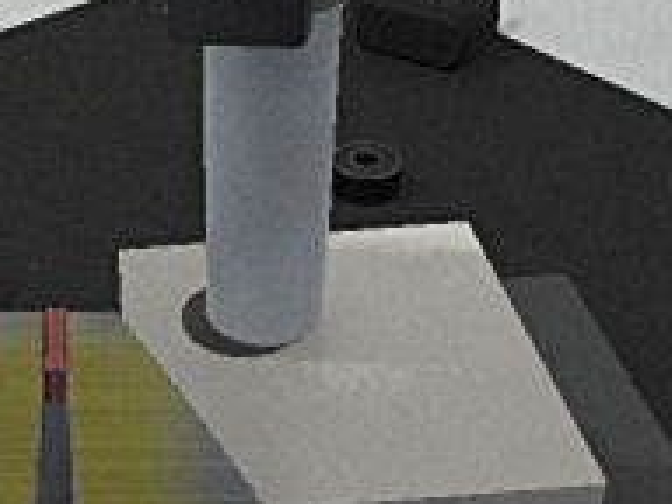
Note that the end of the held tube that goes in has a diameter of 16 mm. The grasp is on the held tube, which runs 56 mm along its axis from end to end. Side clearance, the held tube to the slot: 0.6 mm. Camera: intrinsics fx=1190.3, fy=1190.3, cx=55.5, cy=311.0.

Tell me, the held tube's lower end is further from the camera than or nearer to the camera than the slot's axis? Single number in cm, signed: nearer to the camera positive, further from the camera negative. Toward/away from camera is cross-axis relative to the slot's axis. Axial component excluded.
0.1
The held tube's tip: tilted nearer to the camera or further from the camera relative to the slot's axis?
nearer
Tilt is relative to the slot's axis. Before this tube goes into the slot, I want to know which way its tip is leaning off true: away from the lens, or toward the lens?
Toward the lens
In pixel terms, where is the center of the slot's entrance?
(242, 317)
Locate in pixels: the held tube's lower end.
(264, 315)
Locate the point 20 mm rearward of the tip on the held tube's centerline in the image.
(267, 190)
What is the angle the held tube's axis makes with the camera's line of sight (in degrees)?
55
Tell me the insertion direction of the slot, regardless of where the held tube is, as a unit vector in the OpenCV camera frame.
[0.08, 0.78, 0.63]
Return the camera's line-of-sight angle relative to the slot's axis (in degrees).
51
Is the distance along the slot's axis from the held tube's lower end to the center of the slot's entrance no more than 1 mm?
yes
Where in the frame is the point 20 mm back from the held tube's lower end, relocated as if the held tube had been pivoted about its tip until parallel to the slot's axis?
(269, 195)
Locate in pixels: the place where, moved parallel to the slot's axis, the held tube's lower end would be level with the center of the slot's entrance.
(264, 320)
